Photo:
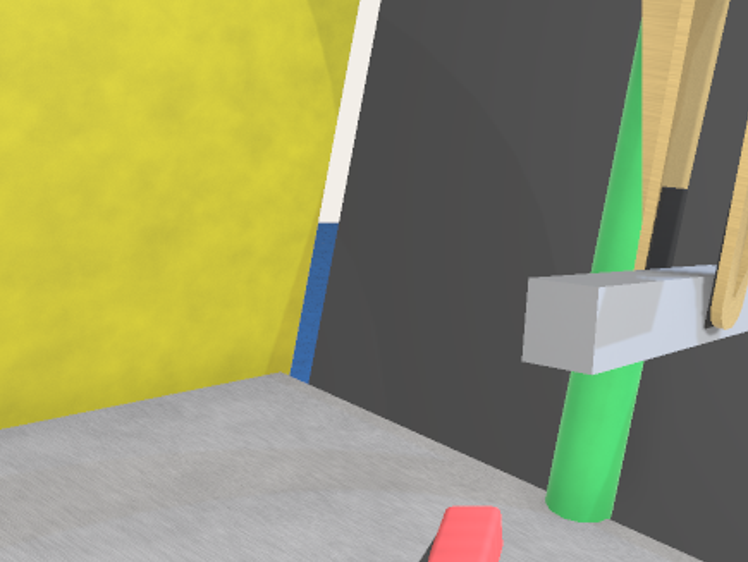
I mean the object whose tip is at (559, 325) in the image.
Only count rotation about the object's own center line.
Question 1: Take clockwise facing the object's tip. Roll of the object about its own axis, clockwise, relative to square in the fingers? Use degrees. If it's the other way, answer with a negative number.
-8.7
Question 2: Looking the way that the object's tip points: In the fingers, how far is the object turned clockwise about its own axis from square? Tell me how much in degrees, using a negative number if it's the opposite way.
+8.7
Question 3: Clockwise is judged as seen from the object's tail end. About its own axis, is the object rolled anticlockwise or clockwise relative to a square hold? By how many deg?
Clockwise, 8.7 degrees
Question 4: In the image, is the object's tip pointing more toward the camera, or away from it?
Toward
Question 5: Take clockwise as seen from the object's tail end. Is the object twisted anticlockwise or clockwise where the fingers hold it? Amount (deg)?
Clockwise, 8.7 degrees
